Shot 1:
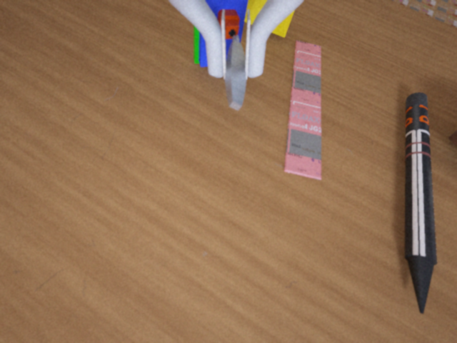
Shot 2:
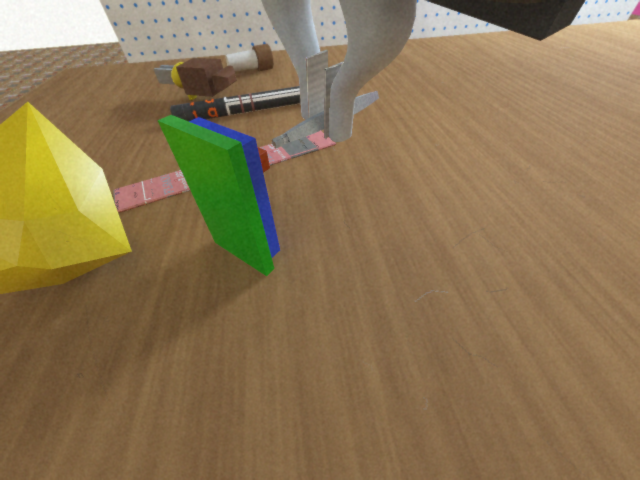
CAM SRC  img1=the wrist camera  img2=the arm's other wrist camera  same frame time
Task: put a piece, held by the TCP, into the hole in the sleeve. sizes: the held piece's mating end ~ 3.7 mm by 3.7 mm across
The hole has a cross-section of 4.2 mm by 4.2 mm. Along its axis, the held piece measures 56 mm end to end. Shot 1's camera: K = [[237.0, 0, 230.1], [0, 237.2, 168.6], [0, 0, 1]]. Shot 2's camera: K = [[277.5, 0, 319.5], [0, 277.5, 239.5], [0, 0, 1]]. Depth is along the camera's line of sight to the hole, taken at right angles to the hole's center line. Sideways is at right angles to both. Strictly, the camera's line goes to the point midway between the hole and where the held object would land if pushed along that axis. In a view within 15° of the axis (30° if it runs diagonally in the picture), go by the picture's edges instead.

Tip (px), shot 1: [235, 37]
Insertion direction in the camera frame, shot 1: [-0.24, -0.87, 0.44]
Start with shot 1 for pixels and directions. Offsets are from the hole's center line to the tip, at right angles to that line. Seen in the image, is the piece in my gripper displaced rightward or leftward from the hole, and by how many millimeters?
Rightward, 1 mm
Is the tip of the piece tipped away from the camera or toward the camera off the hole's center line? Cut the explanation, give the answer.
Away
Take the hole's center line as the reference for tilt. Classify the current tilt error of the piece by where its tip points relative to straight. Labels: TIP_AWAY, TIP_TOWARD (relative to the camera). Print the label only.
TIP_AWAY
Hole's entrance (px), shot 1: [232, 33]
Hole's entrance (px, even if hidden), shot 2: [261, 156]
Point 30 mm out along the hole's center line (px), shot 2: [309, 126]
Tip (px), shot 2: [273, 144]
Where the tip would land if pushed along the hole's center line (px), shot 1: [232, 29]
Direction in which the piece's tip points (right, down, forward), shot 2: [-0.78, 0.52, -0.33]
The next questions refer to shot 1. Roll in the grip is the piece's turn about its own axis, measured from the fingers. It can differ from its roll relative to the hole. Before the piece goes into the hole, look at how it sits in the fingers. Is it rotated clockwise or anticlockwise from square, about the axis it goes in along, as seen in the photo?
It's rotated clockwise from square.
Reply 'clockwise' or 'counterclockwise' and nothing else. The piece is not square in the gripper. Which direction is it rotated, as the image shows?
clockwise
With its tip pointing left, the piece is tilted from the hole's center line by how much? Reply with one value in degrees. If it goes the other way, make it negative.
-12
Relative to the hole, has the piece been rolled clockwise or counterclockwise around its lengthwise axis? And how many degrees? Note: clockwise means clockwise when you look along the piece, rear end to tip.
Hard to tell from this view: somewhere between 39 degrees clockwise and 2 degrees clockwise. A closer look or another angle would help.
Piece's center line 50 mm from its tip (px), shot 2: [365, 99]
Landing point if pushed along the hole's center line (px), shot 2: [260, 152]
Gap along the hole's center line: 0.007 m
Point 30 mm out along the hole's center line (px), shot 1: [246, 67]
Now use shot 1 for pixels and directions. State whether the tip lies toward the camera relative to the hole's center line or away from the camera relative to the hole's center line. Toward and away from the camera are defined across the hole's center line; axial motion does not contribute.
Toward
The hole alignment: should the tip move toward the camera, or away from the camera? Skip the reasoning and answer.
Away
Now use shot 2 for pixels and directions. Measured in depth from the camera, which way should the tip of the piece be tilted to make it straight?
Toward the camera
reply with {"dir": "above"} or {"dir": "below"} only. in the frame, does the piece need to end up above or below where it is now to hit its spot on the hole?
{"dir": "below"}
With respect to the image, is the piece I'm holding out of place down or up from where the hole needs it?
up
